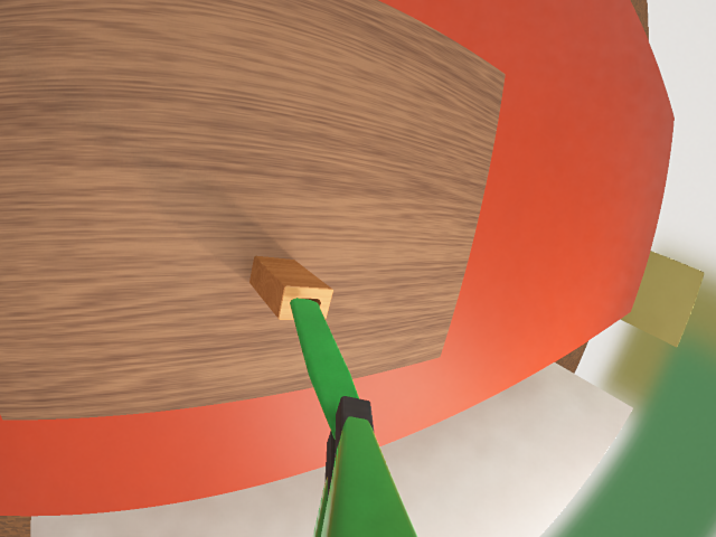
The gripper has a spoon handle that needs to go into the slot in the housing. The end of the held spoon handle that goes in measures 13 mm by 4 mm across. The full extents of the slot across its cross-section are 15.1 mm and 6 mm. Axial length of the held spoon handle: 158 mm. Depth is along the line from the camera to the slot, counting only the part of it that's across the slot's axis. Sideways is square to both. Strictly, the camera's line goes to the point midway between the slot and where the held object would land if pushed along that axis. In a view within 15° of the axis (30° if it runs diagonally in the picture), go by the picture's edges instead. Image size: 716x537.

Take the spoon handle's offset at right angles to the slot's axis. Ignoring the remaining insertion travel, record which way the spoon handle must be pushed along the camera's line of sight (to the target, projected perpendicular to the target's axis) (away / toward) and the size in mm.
Away, 4.3 mm
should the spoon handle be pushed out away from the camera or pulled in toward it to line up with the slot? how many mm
pushed out away from the camera, 4.3 mm
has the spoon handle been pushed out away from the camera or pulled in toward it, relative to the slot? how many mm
pulled in toward the camera, 4.3 mm
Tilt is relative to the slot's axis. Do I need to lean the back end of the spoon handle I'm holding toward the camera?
No.
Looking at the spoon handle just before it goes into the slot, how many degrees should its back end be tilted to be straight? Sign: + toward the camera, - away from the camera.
-15°
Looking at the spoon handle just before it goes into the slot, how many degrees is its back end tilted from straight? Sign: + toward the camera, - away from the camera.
+15°
